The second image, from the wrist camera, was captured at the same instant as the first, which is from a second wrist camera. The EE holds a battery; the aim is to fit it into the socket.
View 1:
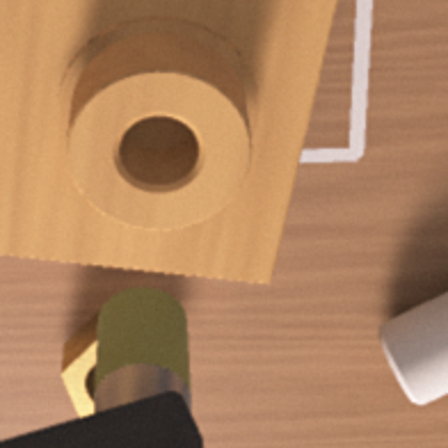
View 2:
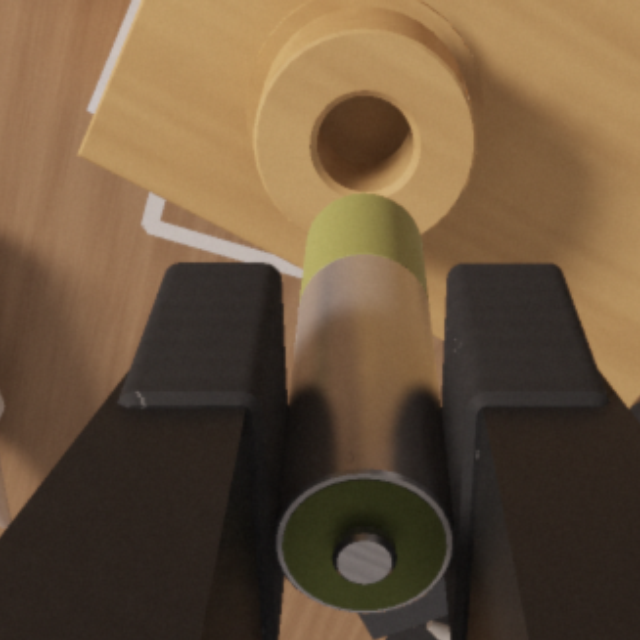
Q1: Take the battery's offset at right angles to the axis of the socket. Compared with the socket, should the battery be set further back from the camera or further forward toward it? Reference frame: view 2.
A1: Further back

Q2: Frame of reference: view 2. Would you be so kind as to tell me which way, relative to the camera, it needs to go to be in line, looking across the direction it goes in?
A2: Away from the camera
